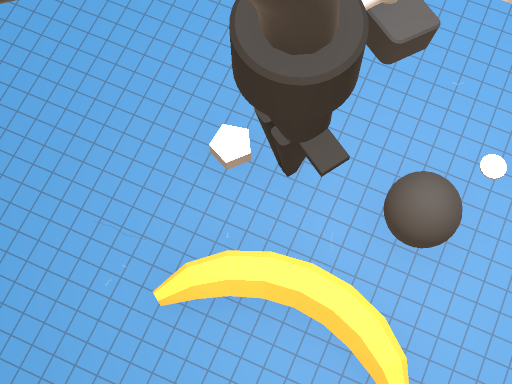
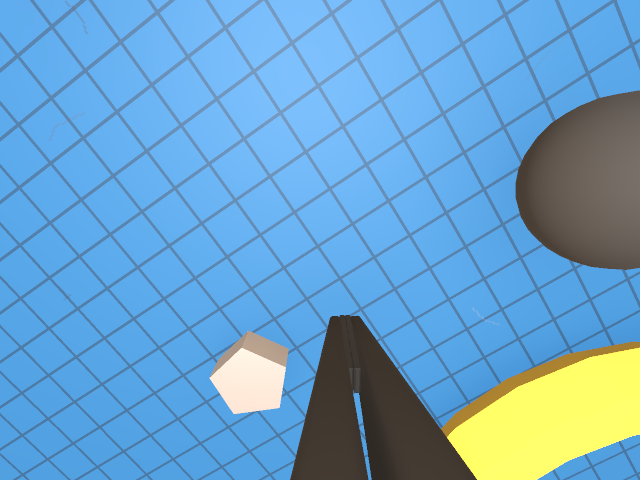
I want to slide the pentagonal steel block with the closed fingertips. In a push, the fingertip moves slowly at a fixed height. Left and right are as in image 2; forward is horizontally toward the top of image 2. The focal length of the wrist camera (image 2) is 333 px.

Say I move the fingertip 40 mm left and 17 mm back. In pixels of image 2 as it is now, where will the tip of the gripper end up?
(252, 358)

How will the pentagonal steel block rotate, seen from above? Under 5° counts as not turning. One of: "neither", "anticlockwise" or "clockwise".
anticlockwise
